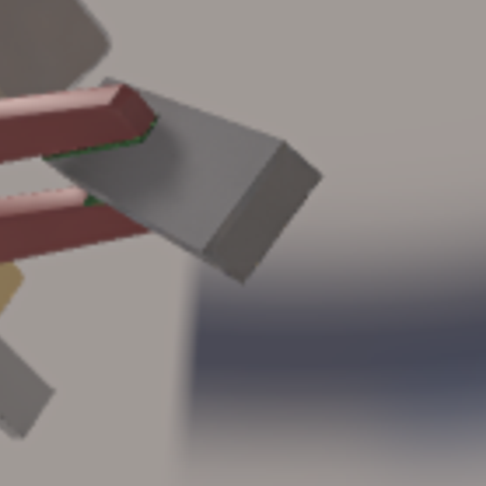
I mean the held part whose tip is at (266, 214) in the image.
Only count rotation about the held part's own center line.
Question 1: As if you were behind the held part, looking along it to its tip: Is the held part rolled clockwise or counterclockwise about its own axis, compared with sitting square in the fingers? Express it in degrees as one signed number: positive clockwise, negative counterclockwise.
+9.6

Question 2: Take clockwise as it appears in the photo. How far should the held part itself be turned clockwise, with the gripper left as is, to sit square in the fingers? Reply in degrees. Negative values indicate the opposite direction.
+9.6

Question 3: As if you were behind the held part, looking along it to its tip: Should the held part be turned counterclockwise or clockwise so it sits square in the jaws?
counterclockwise
